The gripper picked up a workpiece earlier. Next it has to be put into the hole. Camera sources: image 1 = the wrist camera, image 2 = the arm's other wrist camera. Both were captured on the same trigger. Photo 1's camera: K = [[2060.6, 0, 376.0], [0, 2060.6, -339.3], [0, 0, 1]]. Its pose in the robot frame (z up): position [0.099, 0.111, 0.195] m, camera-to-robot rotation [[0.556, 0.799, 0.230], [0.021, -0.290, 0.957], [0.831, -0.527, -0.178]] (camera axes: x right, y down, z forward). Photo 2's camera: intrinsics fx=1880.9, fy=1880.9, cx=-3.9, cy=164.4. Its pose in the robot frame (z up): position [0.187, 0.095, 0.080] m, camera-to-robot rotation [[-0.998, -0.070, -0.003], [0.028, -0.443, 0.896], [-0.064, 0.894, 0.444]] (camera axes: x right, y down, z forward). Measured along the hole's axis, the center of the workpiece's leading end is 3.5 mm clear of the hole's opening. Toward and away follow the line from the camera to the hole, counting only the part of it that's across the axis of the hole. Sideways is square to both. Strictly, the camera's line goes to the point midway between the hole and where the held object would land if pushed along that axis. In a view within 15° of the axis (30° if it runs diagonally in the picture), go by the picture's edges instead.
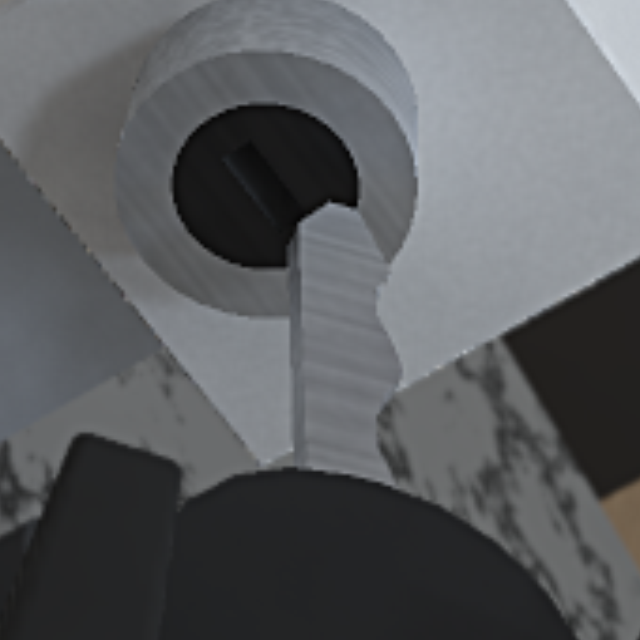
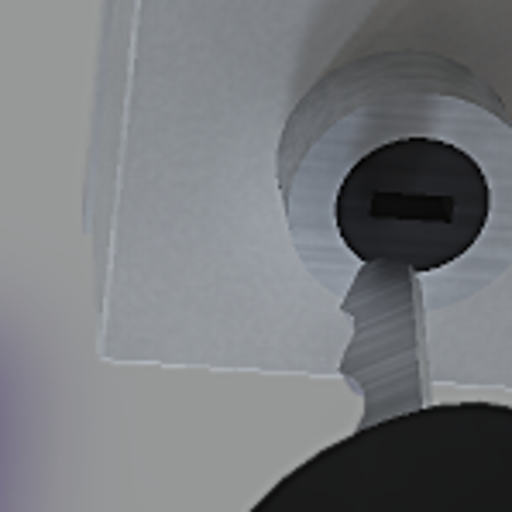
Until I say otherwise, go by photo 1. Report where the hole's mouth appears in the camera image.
(265, 187)
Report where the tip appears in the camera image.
(338, 217)
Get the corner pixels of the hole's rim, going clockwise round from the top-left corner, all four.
(221, 158), (251, 140), (309, 216), (279, 233)
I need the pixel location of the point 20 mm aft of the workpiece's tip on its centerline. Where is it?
(352, 451)
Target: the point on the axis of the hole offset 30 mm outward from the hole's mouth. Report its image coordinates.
(222, 503)
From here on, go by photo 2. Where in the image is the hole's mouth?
(412, 206)
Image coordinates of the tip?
(377, 270)
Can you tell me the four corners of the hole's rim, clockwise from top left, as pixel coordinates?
(373, 190), (456, 196), (451, 222), (368, 216)
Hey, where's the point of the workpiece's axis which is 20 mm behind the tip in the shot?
(385, 412)
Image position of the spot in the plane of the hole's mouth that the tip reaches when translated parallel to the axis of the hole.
(370, 248)
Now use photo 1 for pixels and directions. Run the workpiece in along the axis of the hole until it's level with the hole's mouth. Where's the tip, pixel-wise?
(340, 187)
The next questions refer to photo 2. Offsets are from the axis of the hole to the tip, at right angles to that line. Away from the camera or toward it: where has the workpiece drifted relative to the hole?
Away from it
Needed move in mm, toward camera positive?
2.5 mm
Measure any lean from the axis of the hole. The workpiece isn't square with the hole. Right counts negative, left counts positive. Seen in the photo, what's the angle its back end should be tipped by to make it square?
-7°
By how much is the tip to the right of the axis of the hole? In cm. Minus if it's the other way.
-0.41
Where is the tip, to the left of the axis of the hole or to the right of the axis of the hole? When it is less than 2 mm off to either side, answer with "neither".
left
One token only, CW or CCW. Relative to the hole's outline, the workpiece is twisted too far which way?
CCW
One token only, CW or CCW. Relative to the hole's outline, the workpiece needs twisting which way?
CW
